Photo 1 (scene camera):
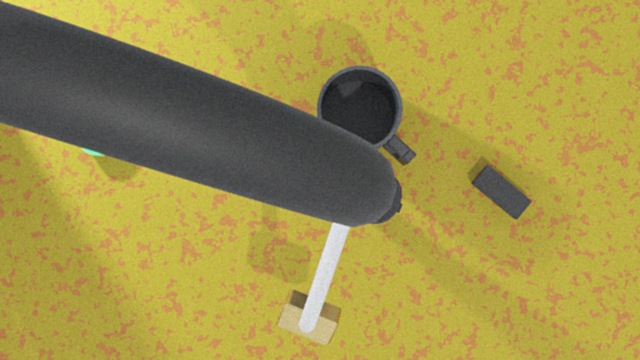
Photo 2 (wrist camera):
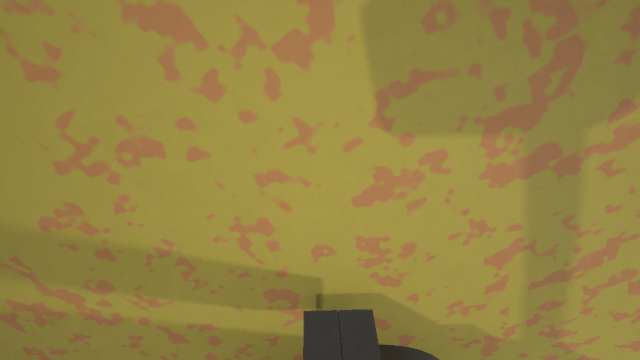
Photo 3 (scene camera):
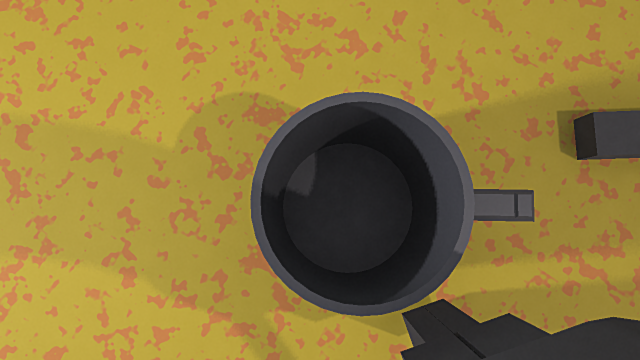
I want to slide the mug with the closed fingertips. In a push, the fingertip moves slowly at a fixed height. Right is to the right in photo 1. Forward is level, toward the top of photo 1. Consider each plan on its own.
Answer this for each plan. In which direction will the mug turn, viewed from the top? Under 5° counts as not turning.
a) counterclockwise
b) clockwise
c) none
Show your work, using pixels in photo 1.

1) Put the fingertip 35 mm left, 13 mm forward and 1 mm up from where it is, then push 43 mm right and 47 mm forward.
Center of mass: [362, 117]
Path: [311, 175] to [356, 127]
Looking along the push, its line passes 1 mm right of the center of mass.
That leaves almost no lever to turn it.
Answer: c

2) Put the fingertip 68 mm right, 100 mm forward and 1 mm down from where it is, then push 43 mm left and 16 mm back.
Center of mass: [362, 117]
Path: [417, 86] to [373, 102]
Looking along the push, its line passes 12 mm right of the center of mass.
Pushing on the right turns it counterclockwise.
Answer: a

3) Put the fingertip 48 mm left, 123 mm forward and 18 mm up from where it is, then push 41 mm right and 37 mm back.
Center of mass: [362, 117]
Path: [297, 60] to [339, 99]
Looking along the push, its line passes 1 mm right of the center of mass.
That leaves almost no lever to turn it.
Answer: c

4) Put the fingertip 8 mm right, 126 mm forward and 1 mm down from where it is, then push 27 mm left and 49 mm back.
Center of mass: [362, 117]
Path: [355, 60] to [327, 111]
Looking along the push, its line passes 33 mm right of the center of mass.
Pushing on the right turns it counterclockwise.
Answer: a
